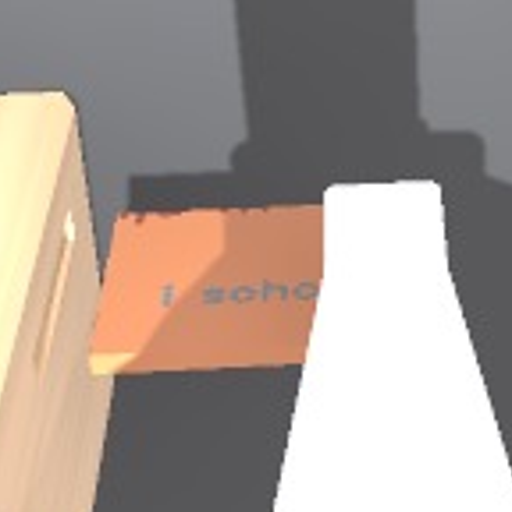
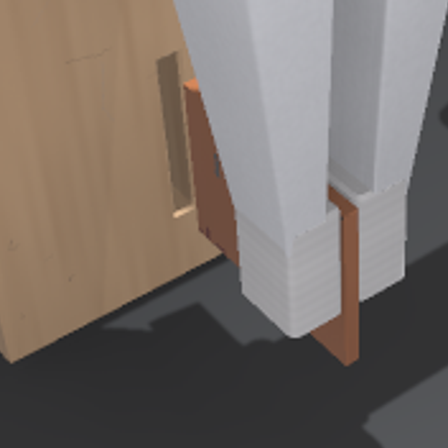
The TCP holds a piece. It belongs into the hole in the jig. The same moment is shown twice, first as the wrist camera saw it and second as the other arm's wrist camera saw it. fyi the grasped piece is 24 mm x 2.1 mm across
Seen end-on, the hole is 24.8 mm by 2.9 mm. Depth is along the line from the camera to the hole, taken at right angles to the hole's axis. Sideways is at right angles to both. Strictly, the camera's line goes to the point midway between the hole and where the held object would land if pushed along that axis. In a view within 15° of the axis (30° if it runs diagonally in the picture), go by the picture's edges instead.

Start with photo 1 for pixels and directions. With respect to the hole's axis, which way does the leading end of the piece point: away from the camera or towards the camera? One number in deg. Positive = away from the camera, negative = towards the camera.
0

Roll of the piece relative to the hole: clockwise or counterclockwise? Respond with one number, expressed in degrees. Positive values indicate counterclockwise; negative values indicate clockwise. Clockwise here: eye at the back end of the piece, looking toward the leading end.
0

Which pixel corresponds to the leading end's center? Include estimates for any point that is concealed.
[103, 290]

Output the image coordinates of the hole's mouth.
[54, 294]

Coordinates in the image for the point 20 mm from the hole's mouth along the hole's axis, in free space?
[270, 283]

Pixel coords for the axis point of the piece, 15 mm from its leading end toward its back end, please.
[264, 281]

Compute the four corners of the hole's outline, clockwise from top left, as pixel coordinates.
[69, 213], [72, 237], [38, 386], [34, 359]

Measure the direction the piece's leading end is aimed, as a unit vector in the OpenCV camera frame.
[-1.00, 0.05, -0.06]

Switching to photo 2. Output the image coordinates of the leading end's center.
[197, 156]

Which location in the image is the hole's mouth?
[177, 137]

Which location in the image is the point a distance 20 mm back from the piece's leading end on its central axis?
[290, 237]

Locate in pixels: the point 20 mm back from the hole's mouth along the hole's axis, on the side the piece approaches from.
[268, 216]

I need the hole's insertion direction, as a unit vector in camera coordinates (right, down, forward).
[-0.63, -0.54, 0.56]

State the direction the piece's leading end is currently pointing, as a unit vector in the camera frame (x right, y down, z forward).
[-0.63, -0.53, 0.56]

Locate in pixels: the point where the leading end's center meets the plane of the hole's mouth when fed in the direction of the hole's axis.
[177, 139]

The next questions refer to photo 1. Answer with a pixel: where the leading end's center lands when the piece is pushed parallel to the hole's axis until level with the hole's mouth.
[55, 292]

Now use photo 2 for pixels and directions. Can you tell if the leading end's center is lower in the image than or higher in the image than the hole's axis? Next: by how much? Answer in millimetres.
0 mm
